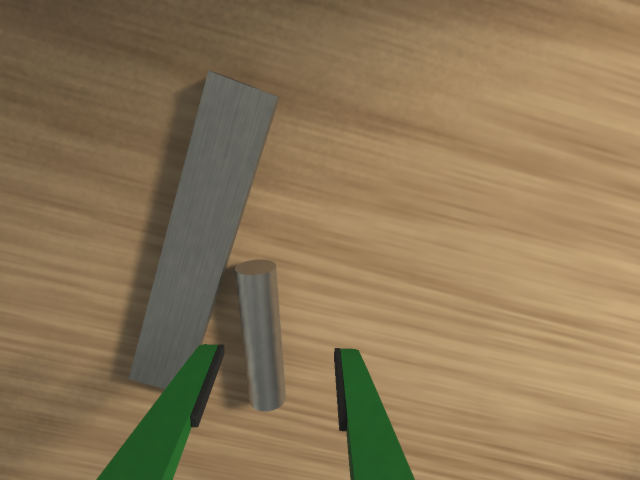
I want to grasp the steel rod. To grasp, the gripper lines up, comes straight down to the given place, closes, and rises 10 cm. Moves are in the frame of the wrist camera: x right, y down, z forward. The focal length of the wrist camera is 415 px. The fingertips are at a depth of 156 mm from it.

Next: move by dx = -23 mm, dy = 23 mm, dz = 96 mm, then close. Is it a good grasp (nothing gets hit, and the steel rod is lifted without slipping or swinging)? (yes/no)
no
